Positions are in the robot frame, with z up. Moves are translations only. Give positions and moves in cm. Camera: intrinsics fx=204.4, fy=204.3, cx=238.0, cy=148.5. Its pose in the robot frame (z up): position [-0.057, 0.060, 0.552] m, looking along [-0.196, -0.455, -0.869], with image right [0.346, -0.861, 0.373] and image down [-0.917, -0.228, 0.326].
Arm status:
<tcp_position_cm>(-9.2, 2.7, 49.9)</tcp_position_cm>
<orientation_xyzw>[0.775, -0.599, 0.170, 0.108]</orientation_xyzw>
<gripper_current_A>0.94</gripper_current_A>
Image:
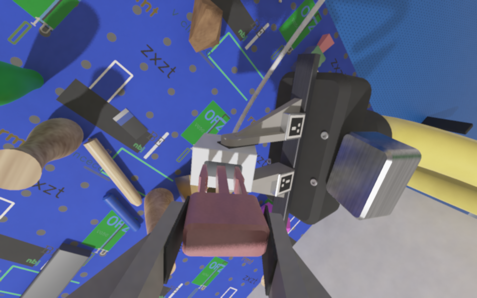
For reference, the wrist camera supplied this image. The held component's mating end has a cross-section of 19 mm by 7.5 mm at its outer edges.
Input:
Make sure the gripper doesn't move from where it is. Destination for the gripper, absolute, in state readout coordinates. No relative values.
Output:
(-9.2, 2.7, 49.9)
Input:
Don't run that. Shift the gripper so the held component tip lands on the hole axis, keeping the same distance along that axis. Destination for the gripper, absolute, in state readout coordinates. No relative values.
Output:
(-9.4, 2.6, 49.9)
